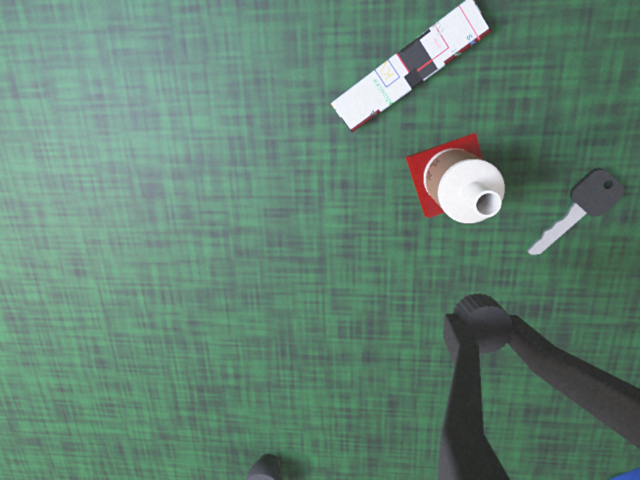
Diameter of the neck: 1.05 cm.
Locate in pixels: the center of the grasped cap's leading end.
x=476, y=315

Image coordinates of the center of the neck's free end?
x=487, y=204

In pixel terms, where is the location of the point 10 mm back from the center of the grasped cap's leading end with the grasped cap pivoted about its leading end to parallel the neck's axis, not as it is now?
x=485, y=329

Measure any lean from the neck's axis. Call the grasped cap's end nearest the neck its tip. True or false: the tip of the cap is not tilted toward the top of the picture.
True

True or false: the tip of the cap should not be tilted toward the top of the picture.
False

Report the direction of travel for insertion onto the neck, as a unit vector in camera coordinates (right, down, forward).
[0.00, -0.33, 0.94]

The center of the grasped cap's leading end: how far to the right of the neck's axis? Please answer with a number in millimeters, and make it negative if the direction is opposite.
-5.8

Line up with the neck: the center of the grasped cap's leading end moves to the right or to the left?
Right

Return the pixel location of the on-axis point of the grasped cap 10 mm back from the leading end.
x=485, y=327

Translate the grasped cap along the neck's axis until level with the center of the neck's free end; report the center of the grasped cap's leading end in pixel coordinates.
x=462, y=294

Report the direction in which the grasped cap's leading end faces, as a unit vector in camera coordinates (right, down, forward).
[-0.01, -0.25, 0.97]

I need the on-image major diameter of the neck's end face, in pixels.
29

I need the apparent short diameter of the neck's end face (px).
26

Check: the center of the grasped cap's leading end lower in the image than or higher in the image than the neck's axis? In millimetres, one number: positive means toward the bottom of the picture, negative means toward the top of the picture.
37.3
